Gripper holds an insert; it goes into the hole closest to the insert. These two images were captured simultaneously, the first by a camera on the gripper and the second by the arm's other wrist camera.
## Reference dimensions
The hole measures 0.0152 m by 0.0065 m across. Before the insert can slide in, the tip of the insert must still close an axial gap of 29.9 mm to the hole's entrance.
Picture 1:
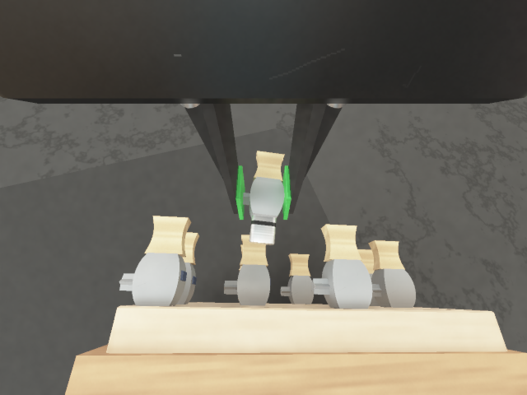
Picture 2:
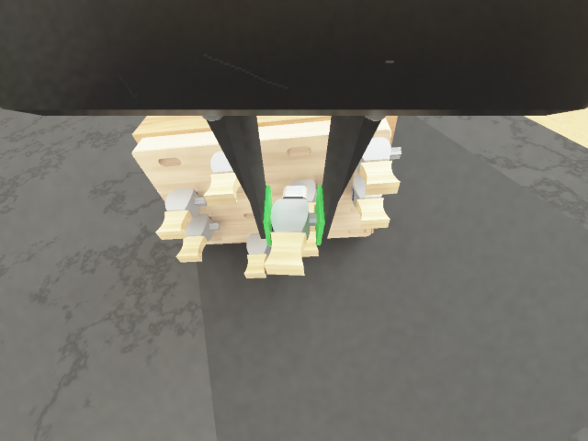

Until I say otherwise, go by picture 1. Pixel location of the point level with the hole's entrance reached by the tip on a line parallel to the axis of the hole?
(260, 306)

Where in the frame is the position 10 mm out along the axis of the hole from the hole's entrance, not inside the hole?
(256, 283)

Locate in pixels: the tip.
(261, 243)

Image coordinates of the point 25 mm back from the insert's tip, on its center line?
(265, 199)

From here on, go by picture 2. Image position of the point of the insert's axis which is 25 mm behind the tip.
(291, 221)

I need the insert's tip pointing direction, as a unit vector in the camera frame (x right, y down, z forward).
[0.09, -0.74, 0.67]

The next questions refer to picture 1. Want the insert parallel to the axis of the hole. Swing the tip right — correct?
Yes

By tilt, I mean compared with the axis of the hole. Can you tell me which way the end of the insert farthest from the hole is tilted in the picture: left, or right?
Right

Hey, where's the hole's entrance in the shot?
(256, 307)

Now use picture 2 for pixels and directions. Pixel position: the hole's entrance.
(299, 151)

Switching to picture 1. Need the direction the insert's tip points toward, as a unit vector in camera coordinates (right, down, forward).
[-0.09, 0.92, -0.38]

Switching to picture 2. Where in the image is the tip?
(295, 188)

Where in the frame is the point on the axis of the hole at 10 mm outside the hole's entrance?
(299, 161)

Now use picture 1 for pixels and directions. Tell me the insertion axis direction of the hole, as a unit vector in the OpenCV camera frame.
[-0.02, 0.91, -0.41]

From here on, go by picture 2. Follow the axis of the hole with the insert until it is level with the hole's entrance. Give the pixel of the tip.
(296, 157)

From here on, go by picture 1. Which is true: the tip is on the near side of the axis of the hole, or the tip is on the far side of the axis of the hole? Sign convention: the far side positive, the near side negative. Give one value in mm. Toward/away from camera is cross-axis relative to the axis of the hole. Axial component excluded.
+4.5

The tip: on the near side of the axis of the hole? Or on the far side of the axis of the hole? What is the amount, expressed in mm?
4.5 mm to the far side

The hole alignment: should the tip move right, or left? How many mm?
2.0 mm left

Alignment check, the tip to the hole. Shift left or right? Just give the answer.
Left
